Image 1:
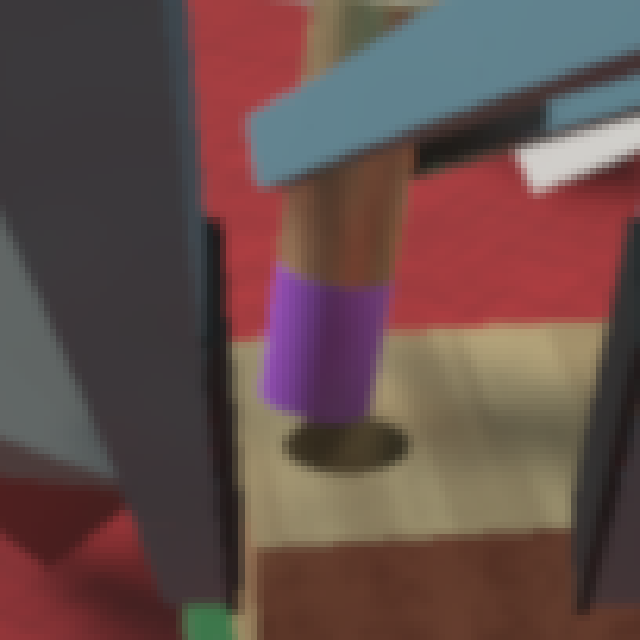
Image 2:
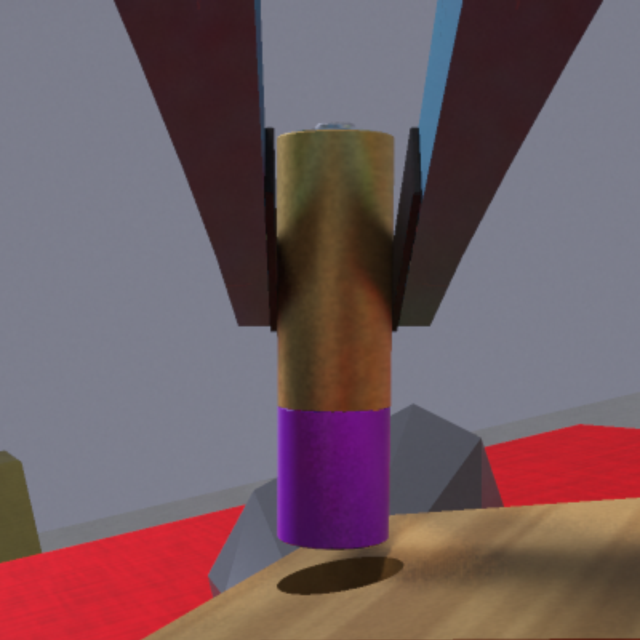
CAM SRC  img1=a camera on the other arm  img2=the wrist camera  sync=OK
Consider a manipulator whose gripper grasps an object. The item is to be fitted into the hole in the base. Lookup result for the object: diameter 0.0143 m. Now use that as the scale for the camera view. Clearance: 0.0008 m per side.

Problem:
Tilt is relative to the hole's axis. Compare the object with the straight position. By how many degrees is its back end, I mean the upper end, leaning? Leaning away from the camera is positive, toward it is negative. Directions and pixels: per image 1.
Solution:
+6°

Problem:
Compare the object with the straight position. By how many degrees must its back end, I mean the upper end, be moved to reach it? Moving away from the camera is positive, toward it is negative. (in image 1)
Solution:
-6°

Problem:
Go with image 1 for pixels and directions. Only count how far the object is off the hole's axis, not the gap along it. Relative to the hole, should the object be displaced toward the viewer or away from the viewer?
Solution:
Toward the viewer

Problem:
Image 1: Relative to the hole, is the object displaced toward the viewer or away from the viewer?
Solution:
Away from the viewer

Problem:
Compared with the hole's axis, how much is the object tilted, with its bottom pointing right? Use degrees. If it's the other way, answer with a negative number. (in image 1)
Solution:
-9

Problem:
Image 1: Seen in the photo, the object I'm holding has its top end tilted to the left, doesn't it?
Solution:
No

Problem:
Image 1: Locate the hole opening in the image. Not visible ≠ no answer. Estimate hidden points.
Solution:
(346, 444)

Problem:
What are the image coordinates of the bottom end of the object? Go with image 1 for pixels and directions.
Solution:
(315, 401)

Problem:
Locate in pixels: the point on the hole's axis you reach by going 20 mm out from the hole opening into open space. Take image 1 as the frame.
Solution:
(346, 293)

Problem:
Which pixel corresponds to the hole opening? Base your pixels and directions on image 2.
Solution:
(340, 574)

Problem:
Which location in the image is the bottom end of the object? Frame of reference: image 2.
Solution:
(333, 538)

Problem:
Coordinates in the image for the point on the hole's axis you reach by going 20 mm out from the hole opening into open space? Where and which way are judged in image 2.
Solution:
(311, 416)

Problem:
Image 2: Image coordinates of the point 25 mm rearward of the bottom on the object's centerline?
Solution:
(334, 343)

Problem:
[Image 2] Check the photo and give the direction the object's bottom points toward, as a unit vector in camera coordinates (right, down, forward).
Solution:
[0.00, 0.99, 0.17]

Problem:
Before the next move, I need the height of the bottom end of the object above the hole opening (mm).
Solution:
3.2

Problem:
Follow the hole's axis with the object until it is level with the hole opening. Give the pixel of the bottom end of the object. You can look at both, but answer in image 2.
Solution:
(337, 562)

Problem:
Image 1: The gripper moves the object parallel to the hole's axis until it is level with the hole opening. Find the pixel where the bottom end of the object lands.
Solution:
(316, 424)
